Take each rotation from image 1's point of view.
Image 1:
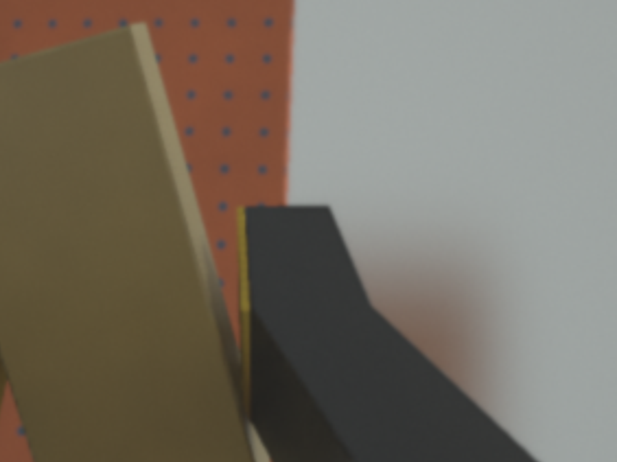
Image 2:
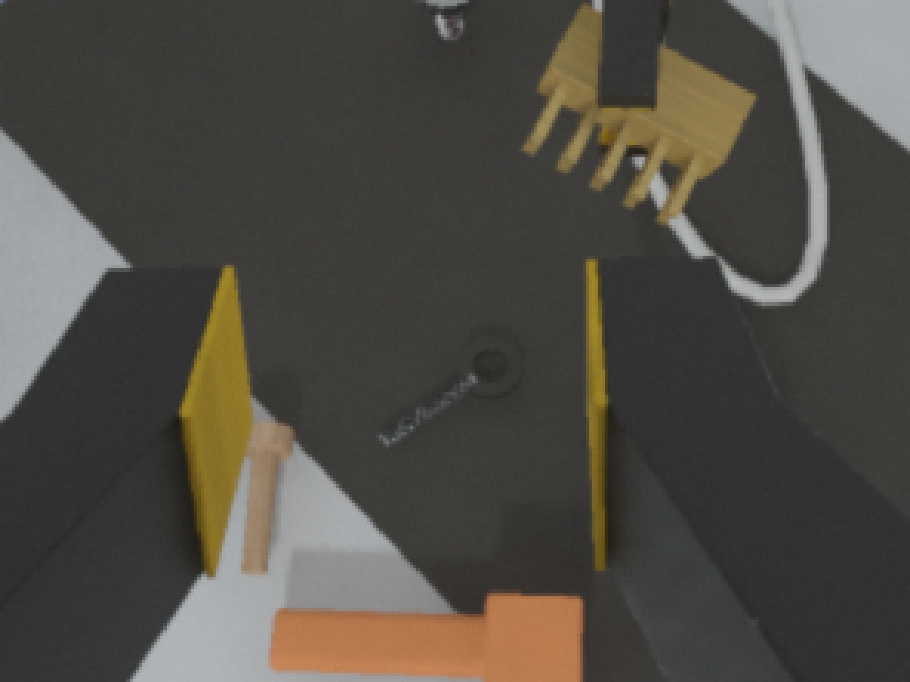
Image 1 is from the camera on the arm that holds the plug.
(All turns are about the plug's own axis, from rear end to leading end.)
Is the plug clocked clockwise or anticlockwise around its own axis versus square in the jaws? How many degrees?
14° anticlockwise
